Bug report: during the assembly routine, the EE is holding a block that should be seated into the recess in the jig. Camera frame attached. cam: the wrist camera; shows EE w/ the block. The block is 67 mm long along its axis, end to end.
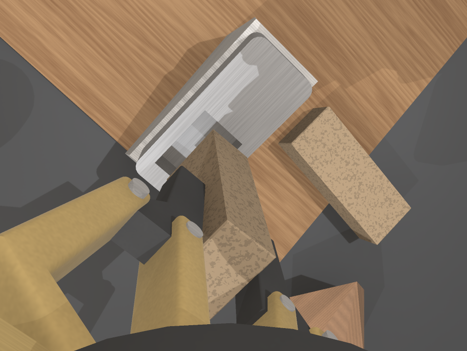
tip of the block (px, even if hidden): [206, 167]
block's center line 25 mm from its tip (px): [209, 198]
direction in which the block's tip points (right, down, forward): [-0.09, -0.40, 0.91]
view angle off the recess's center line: 19 degrees
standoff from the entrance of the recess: 8.6 mm
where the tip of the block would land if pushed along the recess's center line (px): [207, 160]
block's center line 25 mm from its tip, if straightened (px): [205, 194]
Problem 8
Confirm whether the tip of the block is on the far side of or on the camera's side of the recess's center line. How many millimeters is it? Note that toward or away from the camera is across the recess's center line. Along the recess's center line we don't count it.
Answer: 2.2 mm to the far side
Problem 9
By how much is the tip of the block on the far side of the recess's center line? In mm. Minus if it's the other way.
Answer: 2.2
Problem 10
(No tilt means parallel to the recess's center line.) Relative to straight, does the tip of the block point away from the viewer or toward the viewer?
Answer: toward
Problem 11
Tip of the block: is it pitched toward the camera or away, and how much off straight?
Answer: Toward, 3°
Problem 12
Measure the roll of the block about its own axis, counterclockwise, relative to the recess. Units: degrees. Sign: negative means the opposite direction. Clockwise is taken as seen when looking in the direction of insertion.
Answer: 1
